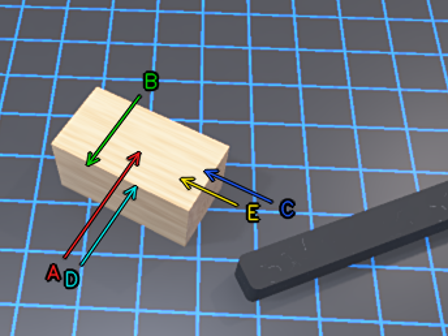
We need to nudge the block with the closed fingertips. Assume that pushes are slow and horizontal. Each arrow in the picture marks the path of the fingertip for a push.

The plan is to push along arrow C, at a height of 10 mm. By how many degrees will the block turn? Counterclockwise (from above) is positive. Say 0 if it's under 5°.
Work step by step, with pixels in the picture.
The push goes from (271, 201) to (205, 171).
In the picture, it goes mostly left.
The center of mass is at (140, 166). Projected to the push's height, it's at (141, 176).
The push's line passes above the center of mass.
Pushing left, above the center of mass, turns it counterclockwise.
Answer: 11
